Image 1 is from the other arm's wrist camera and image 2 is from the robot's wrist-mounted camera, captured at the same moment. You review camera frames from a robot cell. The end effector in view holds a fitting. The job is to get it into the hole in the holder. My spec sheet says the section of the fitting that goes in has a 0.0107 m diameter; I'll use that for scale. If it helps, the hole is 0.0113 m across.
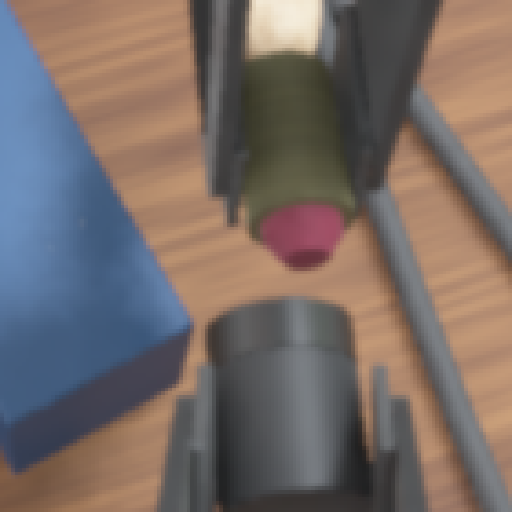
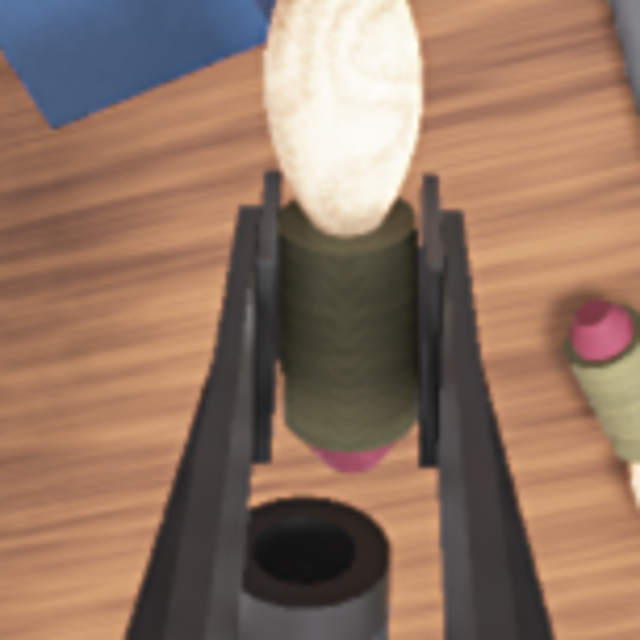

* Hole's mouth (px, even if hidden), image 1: (278, 328)
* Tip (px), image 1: (307, 259)
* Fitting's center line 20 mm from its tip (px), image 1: (286, 128)
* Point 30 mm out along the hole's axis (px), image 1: (258, 123)
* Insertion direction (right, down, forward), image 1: [0.10, 0.83, -0.55]
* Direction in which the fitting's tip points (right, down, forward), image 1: [0.14, 0.82, -0.55]
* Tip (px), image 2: (352, 455)
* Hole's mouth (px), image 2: (304, 550)
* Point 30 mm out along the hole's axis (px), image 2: (308, 303)
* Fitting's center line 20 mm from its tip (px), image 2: (348, 289)
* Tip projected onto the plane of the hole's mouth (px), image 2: (350, 538)
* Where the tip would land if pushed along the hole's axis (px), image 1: (315, 333)

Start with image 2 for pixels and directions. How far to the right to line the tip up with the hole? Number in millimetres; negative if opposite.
-4.9

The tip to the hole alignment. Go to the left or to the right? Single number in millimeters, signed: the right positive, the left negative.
-4.9

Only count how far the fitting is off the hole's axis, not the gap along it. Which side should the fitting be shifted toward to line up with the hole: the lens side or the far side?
the lens side

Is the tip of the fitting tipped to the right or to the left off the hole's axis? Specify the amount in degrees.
2° right

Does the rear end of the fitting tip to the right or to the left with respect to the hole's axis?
Left

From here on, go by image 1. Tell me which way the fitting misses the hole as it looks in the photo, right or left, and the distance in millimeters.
Right, 4.6 millimeters
